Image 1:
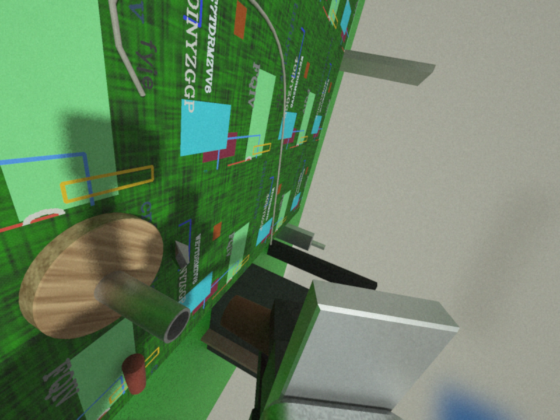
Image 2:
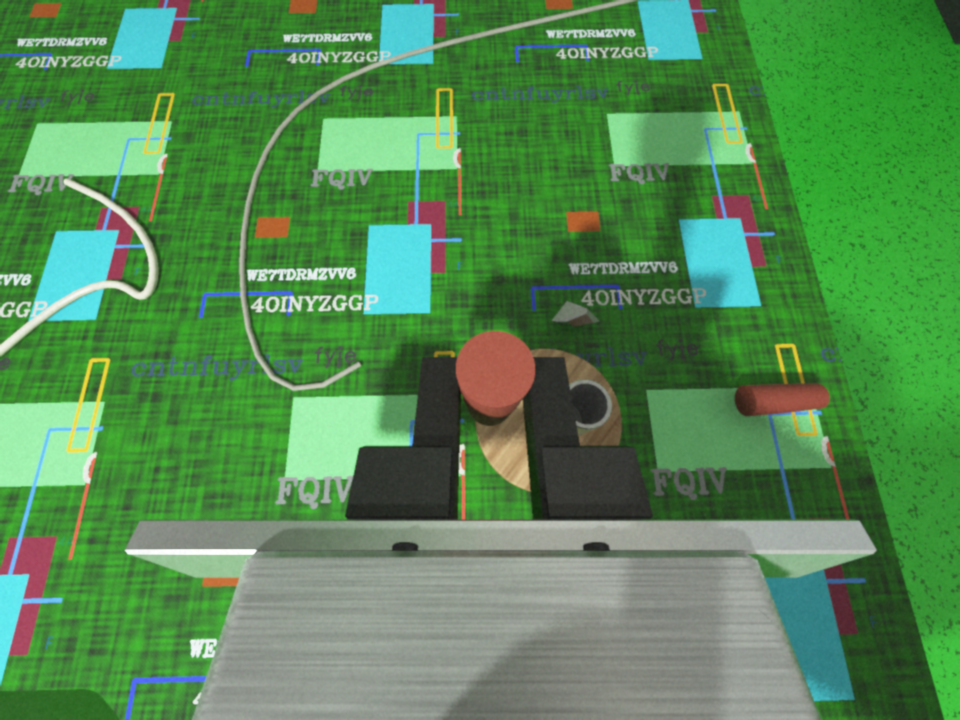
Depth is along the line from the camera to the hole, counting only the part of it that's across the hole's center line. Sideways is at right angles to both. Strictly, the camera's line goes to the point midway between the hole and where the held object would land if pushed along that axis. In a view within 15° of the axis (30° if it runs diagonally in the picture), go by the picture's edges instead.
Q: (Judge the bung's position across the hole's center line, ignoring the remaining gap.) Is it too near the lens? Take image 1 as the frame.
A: Yes
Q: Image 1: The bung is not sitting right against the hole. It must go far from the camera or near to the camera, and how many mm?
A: Far from the camera, by 39 mm.
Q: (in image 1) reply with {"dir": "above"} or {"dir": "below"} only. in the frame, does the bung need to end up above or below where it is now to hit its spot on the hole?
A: {"dir": "below"}
